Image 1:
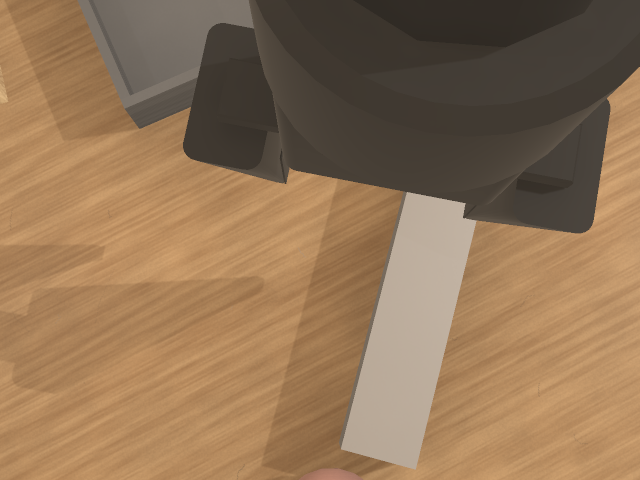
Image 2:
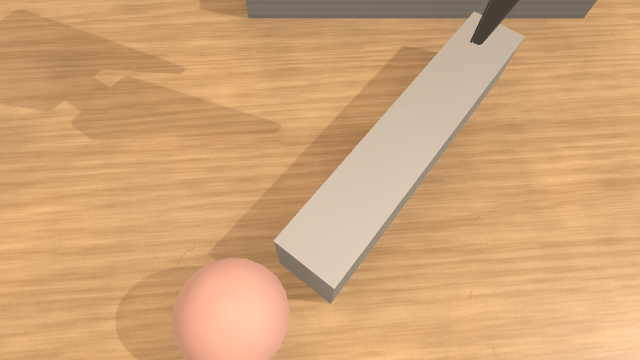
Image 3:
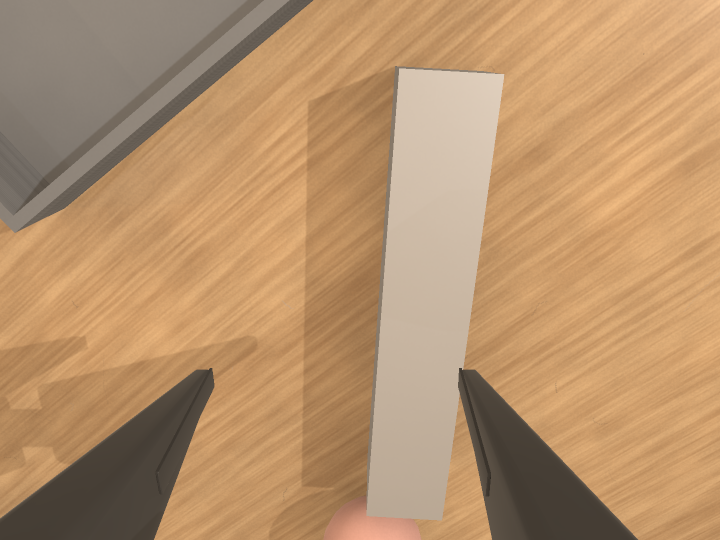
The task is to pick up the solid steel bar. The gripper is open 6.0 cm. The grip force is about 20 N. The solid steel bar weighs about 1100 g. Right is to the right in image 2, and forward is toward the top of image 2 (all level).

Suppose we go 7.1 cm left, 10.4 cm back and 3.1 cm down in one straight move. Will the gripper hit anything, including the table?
No
